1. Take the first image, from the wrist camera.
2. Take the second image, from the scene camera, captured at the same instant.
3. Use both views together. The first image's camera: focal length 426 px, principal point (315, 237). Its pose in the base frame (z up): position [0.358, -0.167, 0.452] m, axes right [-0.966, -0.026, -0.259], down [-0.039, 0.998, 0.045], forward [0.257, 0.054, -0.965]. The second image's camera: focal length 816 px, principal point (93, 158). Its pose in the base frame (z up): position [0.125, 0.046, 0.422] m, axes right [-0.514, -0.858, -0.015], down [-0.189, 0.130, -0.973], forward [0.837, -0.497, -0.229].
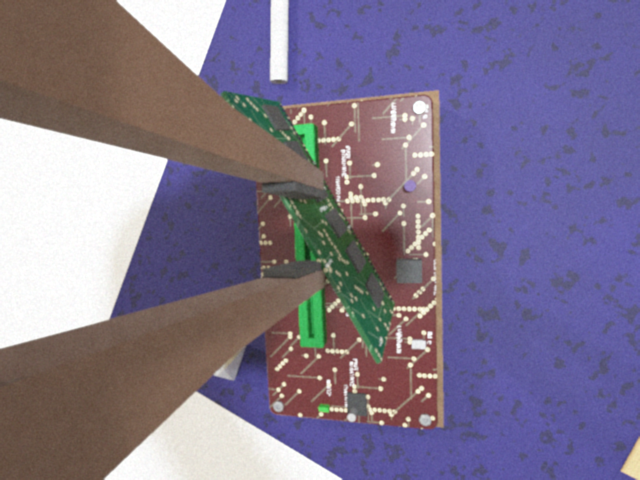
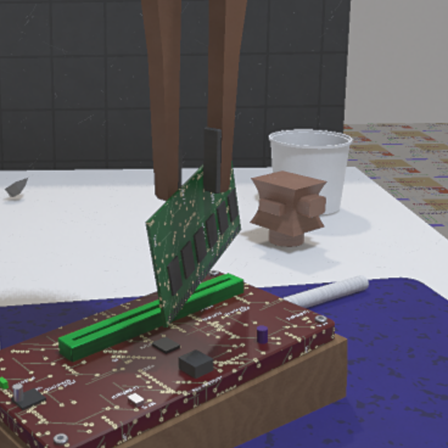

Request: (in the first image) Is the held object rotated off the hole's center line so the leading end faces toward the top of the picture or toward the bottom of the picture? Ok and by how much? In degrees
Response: 6.7 degrees up
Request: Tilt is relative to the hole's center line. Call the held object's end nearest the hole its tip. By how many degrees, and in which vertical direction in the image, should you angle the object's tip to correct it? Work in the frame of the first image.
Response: 6.7° down
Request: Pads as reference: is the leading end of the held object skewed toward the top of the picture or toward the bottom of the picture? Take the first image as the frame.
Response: up
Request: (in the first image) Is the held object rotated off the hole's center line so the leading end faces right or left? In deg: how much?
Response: 0.6 degrees right
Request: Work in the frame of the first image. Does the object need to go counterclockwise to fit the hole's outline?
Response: No
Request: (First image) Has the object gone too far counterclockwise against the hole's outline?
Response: Yes
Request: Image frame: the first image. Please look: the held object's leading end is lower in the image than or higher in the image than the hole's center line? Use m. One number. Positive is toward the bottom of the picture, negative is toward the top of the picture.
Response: -0.016
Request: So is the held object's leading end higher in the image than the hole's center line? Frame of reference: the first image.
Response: yes
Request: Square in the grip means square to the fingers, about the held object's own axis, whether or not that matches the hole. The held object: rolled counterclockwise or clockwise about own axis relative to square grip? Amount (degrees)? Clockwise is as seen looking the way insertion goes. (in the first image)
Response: 27.1 degrees counterclockwise
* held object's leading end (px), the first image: (337, 205)
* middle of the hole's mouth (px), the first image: (306, 239)
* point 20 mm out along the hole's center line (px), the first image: (292, 245)
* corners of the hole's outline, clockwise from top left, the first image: (299, 138), (304, 137), (313, 335), (308, 335)
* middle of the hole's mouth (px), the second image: (156, 306)
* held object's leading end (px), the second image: (206, 273)
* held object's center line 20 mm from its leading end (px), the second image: (200, 233)
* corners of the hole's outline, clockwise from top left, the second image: (74, 337), (225, 278), (229, 279), (77, 339)
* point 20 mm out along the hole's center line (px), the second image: (153, 266)
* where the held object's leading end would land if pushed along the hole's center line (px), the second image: (207, 309)
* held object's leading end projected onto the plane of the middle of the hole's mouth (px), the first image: (345, 203)
